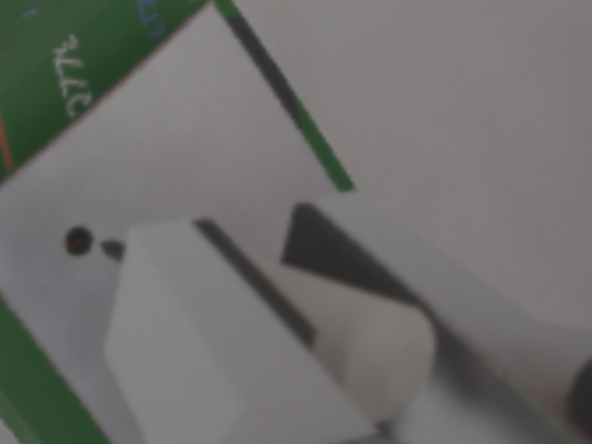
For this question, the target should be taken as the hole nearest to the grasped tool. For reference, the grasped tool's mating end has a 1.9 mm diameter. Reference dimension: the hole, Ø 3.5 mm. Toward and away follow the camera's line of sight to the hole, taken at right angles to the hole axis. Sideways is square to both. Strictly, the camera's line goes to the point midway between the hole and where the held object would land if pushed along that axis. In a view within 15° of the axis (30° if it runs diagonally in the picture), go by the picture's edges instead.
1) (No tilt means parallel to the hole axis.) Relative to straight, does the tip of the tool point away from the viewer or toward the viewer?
toward

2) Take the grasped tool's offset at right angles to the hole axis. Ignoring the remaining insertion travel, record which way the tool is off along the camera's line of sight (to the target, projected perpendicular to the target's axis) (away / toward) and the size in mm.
Toward, 1.3 mm
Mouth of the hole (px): x=79, y=241
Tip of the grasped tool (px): x=100, y=243
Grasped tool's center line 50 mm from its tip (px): x=403, y=370
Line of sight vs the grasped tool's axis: 27.5 deg
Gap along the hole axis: 8.5 mm
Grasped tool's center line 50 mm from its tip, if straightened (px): x=368, y=356
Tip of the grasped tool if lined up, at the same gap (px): x=106, y=254
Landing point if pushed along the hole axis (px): x=73, y=231
